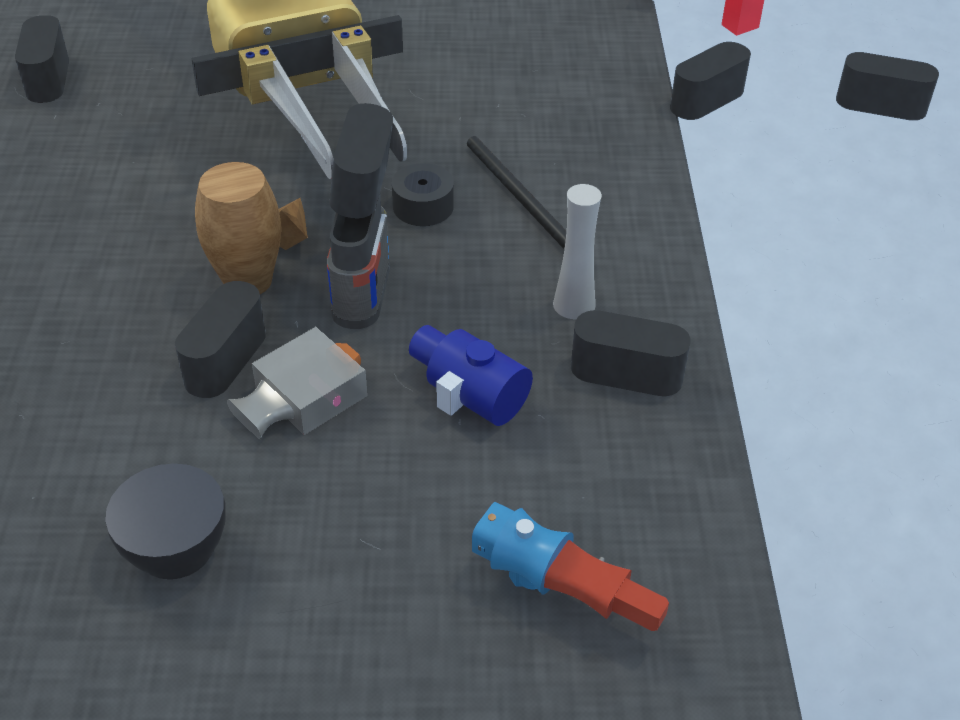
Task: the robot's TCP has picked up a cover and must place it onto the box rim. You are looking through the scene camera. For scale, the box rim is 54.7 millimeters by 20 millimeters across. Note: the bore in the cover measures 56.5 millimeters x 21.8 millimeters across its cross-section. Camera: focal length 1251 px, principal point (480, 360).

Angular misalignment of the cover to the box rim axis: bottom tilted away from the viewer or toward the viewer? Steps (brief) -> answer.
If it were straight, the cover would be seen about 52° from end-on
It's seen about 51° from end-on
Its top leans 52 - 51 = 1° toward the viewer, so its bottom points away from the viewer
=> away
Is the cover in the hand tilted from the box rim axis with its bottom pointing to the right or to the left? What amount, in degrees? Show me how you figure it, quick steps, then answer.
Bottom at (359, 182)
20 mm back along its center line: (362, 152)
If it were straight, that would be at (356, 151)
The difference has a component of 5.5 px to the right
At about 1.96 px/mm, that's 5.5 / 1.96 = 2.8 mm
Its top leans asin(2.8 / 20) = 8° that way, so its bottom points to the left
=> left, 8 degrees
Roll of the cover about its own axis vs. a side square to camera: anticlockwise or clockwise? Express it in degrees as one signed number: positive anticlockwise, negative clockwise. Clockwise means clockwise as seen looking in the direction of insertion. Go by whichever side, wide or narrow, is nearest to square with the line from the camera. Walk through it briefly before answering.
Across its bottom, its midline runs from (336, 177) to (381, 186)
Square to the camera, that would run from (336, 179) to (381, 185)
So it's rolled about 6° clockwise
=> -6
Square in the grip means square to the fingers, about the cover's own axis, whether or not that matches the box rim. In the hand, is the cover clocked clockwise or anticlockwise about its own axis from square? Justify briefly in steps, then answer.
Across its bottom, its midline runs from (336, 177) to (381, 186)
Square in the fingers, that would run from (337, 185) to (380, 178)
So it's rolled about 31° clockwise
=> clockwise
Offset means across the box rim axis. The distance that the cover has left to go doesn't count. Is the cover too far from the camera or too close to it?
Too far from the camera, by 14.4 mm.
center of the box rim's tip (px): (355, 212)
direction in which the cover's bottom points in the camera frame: [-0.16, 0.67, 0.72]
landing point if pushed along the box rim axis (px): (359, 194)
